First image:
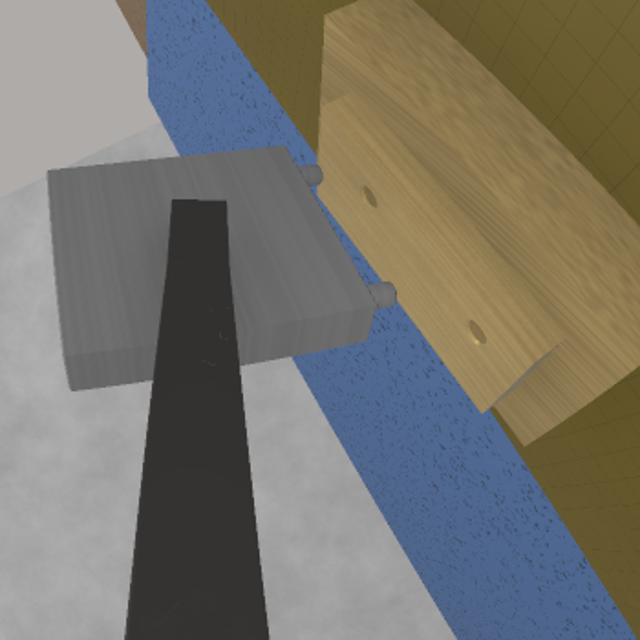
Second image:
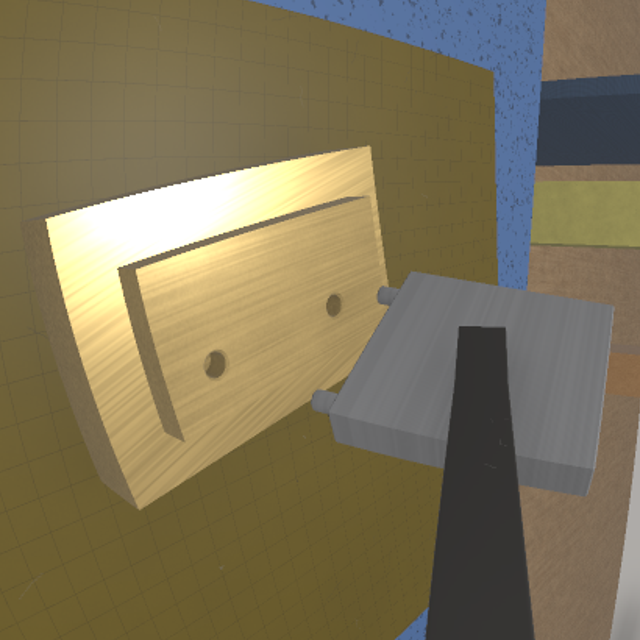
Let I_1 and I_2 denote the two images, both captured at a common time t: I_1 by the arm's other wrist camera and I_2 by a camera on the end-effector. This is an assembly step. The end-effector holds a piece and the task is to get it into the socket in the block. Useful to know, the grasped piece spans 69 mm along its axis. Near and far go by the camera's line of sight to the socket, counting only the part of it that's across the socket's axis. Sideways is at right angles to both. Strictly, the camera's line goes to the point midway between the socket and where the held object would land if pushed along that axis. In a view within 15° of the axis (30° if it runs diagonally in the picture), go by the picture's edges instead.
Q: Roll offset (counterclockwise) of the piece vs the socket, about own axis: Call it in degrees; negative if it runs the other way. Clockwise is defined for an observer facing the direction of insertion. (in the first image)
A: +16

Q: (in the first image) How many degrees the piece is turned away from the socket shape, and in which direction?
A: 16° counterclockwise

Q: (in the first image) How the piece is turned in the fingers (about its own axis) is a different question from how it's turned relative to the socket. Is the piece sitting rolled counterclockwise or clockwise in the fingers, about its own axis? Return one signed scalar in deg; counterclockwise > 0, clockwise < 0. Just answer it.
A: +1

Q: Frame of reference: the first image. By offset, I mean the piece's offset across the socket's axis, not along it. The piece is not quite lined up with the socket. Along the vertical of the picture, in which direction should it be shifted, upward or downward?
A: Downward

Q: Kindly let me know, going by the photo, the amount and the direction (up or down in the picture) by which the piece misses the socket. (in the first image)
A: Up, 15.5 mm
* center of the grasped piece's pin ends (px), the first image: [352, 228]
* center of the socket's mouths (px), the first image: [420, 263]
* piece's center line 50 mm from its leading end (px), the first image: [140, 258]
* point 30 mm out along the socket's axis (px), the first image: [316, 325]
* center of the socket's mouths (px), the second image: [280, 332]
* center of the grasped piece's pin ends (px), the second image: [349, 342]
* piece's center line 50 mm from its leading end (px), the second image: [530, 378]
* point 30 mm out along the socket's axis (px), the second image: [365, 347]
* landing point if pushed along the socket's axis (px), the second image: [321, 337]
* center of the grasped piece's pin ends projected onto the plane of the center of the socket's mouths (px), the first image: [390, 206]

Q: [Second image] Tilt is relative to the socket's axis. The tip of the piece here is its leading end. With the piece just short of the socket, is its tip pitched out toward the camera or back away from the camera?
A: Out toward the camera

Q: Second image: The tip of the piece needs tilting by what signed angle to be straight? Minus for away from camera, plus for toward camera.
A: -19°
